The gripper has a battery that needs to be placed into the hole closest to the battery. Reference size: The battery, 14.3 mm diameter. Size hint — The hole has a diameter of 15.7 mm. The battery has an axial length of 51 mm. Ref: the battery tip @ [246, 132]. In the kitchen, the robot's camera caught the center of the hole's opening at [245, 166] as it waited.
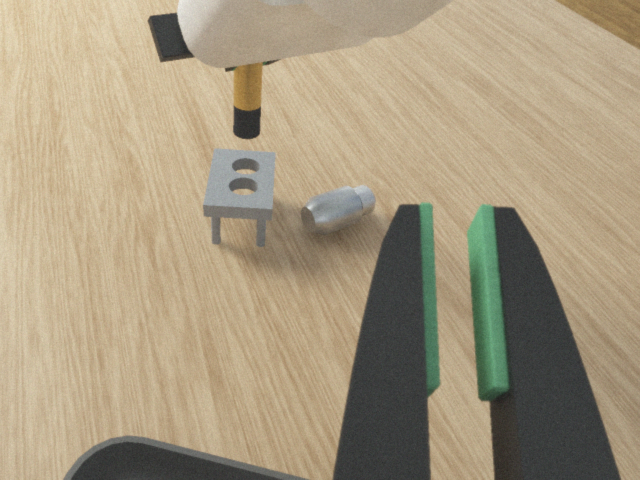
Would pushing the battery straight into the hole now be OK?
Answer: Yes. It's lined up and straight, so guide it straight in.
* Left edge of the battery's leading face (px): [233, 132]
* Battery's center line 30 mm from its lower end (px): [247, 80]
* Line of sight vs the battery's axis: 59°
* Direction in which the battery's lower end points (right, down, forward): [-0.10, 0.76, 0.65]
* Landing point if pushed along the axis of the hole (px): [246, 165]
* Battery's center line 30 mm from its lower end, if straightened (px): [247, 80]
